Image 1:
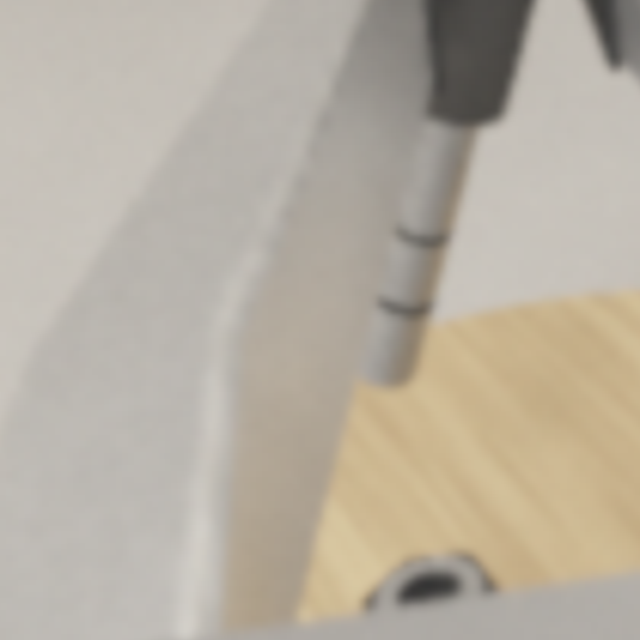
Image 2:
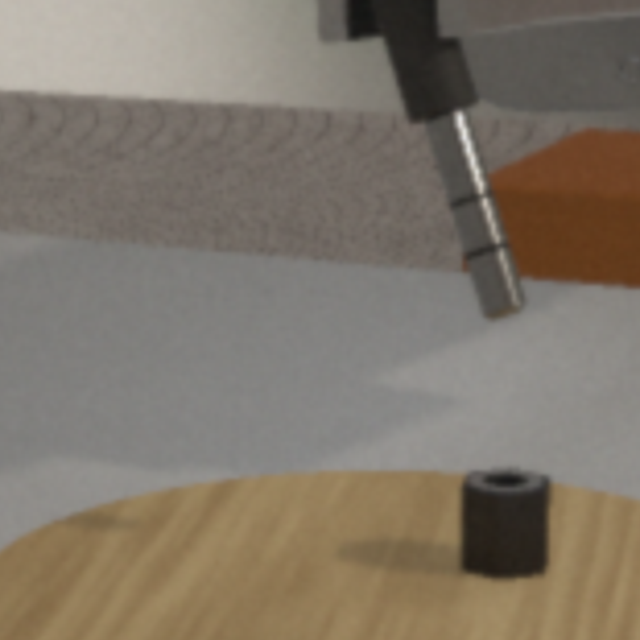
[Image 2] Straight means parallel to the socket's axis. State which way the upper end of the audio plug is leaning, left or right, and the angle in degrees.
Left, 17 degrees

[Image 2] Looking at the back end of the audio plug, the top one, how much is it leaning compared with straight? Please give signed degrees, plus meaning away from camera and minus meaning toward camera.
+17°
